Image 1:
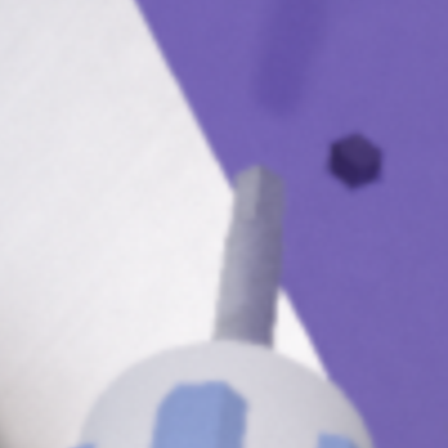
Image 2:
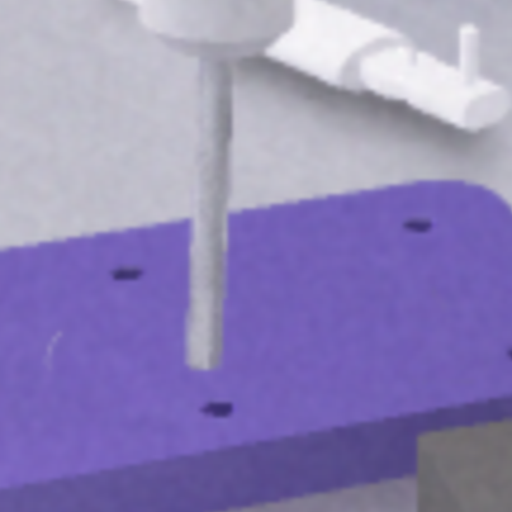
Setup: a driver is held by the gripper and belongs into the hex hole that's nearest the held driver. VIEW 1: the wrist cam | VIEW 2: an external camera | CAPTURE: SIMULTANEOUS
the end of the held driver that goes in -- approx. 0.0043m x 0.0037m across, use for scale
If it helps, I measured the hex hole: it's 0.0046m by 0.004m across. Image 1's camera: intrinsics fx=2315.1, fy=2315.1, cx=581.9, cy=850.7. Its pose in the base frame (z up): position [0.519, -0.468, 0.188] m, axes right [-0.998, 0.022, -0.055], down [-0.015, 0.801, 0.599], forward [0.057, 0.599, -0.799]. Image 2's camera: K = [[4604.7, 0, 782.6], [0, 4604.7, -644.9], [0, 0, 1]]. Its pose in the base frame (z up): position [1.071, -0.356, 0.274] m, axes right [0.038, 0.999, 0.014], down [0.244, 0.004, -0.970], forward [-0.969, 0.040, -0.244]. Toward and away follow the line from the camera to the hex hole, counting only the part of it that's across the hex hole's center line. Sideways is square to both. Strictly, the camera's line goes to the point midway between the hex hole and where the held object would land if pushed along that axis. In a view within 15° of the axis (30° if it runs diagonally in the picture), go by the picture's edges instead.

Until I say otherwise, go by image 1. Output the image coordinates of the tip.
(260, 189)
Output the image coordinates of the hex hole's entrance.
(354, 163)
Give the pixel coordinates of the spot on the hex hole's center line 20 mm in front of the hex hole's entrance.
(318, 262)
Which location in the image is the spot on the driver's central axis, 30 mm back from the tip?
(239, 375)
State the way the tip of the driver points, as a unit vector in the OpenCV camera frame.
[-0.06, -0.63, 0.77]
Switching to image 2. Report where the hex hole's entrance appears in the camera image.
(218, 407)
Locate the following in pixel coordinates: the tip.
(203, 365)
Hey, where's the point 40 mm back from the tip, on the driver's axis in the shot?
(217, 46)
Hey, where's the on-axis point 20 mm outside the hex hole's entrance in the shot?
(216, 258)
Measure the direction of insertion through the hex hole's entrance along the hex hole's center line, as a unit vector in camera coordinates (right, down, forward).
[-0.01, 0.97, 0.24]
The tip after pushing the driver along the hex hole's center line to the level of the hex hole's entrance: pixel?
(204, 430)
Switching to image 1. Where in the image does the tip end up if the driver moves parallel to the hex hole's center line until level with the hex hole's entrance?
(278, 148)
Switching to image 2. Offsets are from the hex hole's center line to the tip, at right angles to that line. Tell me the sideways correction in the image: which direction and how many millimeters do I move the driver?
Right, 1.8 mm
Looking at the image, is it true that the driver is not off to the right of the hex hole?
Yes
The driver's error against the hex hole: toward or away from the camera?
Toward
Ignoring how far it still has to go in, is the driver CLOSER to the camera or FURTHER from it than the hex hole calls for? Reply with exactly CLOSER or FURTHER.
CLOSER
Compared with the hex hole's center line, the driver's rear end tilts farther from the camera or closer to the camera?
farther
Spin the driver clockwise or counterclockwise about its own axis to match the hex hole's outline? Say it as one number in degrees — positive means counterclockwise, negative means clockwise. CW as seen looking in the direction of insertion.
-0.9
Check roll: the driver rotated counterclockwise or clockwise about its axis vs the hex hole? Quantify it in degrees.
counterclockwise, 0.9 degrees
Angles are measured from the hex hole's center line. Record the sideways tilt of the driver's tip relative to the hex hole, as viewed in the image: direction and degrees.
Left, 3.3°
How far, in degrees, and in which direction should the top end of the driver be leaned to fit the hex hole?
3.3° to the left
